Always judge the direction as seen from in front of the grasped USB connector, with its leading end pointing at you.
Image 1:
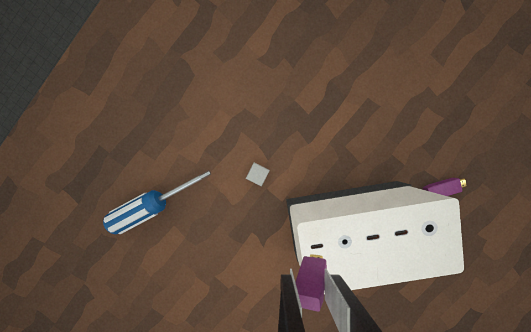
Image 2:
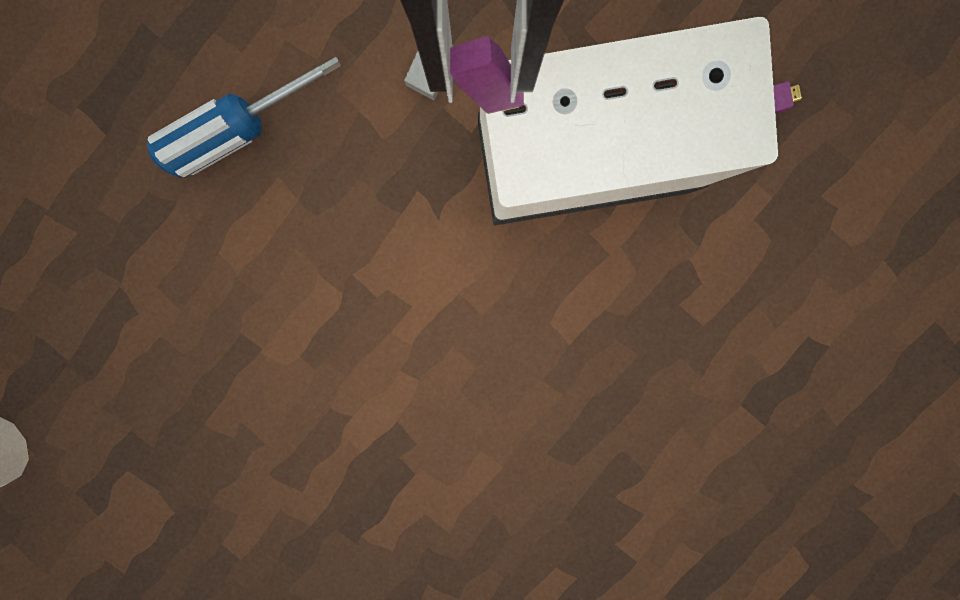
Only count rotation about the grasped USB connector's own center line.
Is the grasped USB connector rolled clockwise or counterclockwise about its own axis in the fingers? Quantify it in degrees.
clockwise, 5°
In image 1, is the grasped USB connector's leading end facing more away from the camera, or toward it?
away
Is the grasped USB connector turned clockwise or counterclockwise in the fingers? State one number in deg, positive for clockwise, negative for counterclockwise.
5
